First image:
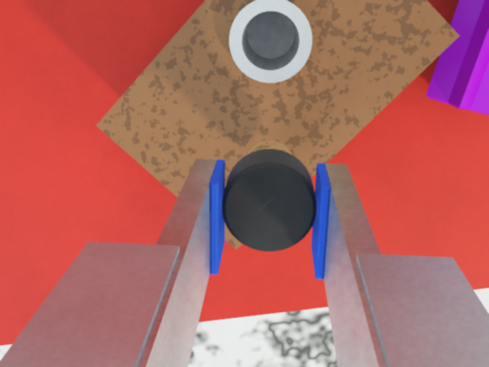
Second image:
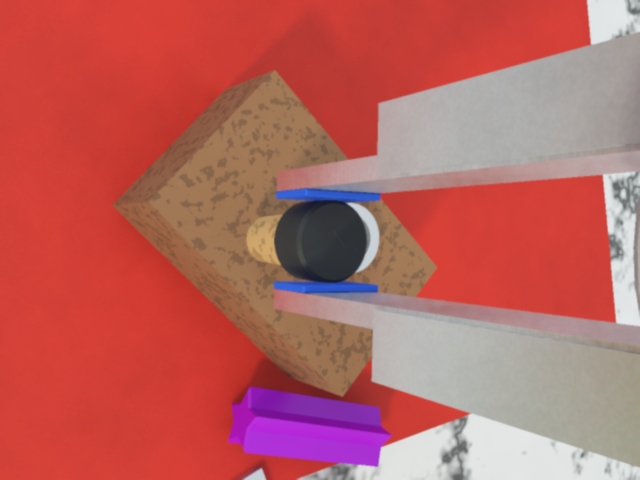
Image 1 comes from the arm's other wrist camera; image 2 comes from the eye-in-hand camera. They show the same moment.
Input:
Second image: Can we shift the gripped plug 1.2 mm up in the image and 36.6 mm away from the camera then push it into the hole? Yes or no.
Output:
Yes. It's already straight, so go ahead.
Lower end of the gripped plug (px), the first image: (269, 163)
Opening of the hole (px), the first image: (270, 41)
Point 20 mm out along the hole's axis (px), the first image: (270, 45)
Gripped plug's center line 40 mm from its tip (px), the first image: (269, 208)
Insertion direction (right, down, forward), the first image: [0.05, -0.30, 0.95]
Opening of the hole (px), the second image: (350, 238)
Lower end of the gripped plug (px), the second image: (267, 239)
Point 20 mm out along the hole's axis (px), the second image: (383, 239)
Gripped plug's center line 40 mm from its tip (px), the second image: (332, 241)
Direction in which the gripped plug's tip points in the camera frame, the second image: [-0.52, -0.02, 0.86]
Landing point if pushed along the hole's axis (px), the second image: (258, 239)
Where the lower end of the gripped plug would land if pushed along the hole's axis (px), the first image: (270, 158)
